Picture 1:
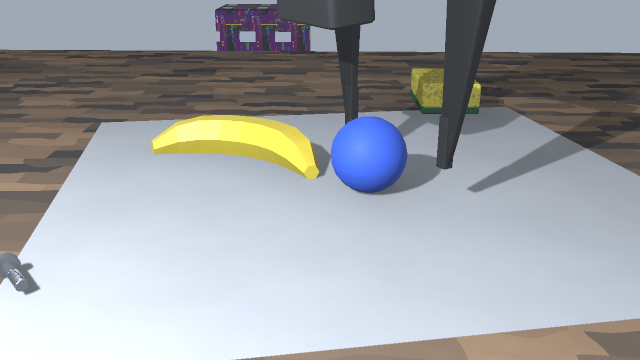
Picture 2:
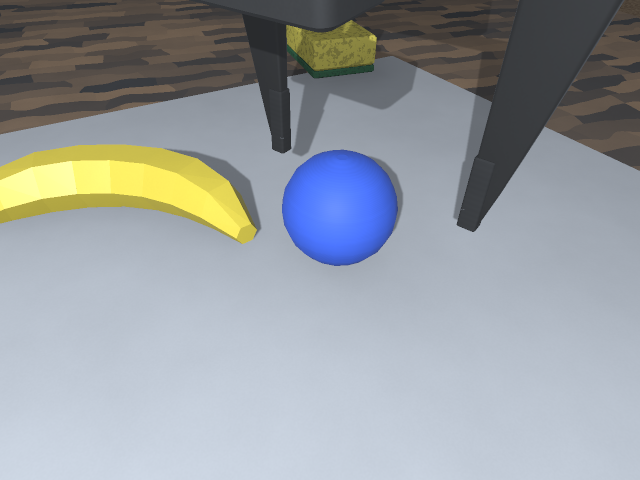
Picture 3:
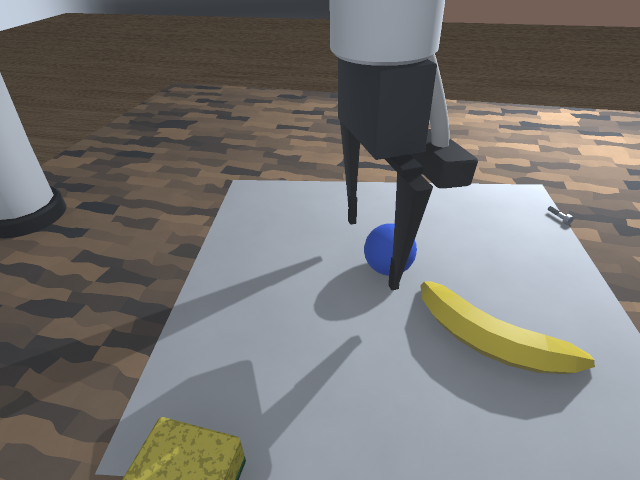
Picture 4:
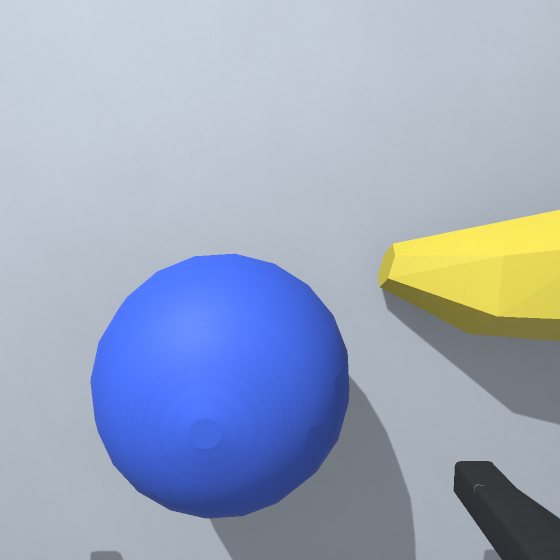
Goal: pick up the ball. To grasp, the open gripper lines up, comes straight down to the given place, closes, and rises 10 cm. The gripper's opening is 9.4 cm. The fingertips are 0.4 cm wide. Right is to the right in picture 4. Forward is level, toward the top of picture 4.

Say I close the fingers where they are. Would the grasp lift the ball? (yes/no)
no
